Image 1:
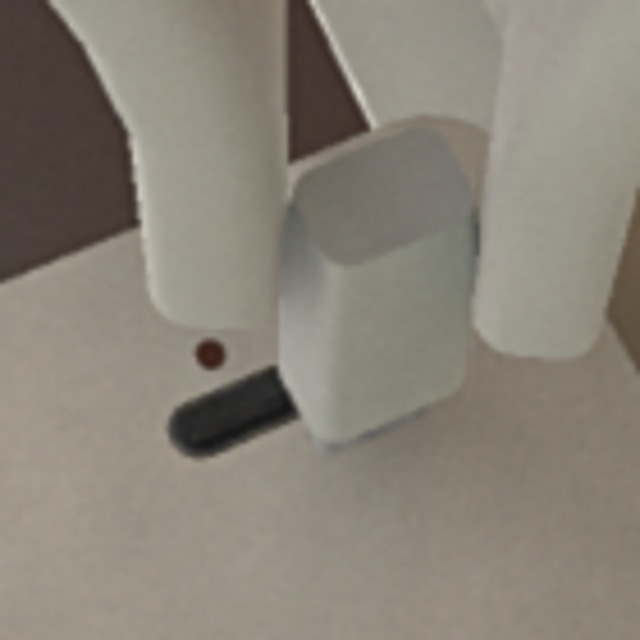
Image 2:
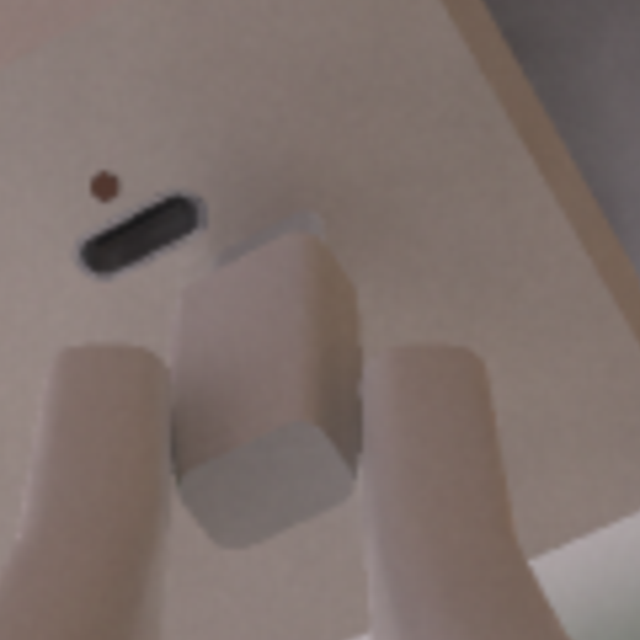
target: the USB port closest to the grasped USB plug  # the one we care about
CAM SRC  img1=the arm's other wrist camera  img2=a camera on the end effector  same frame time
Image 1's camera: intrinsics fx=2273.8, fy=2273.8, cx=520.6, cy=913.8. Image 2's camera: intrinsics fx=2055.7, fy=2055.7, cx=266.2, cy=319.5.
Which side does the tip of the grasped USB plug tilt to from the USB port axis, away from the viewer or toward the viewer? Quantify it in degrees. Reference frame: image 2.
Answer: 0 degrees

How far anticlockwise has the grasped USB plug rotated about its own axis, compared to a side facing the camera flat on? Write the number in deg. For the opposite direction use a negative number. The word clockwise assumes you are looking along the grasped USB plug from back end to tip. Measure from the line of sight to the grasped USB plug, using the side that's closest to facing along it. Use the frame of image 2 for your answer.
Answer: 30

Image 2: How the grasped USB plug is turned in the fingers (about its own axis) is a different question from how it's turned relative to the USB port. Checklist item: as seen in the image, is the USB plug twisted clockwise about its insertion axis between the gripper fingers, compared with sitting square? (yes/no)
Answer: No

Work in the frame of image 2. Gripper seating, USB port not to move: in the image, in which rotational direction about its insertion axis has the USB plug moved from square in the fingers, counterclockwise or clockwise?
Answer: Counterclockwise
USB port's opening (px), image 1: [240, 411]
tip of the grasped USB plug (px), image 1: [368, 421]
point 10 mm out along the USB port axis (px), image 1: [235, 340]
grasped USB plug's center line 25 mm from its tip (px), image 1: [382, 220]
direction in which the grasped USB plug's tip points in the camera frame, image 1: [-0.10, 0.23, 0.97]
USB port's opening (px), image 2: [140, 235]
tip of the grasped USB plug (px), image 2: [266, 245]
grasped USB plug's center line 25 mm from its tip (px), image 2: [266, 461]
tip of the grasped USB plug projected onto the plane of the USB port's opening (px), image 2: [266, 239]
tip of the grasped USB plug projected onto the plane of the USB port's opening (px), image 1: [368, 427]

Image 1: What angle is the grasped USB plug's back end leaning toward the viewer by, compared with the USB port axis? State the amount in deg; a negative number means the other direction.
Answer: 0

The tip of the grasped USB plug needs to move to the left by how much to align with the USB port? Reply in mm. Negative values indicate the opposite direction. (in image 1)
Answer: 8.3

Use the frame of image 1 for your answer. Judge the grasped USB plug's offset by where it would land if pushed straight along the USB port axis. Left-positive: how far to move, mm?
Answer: 8.3 mm
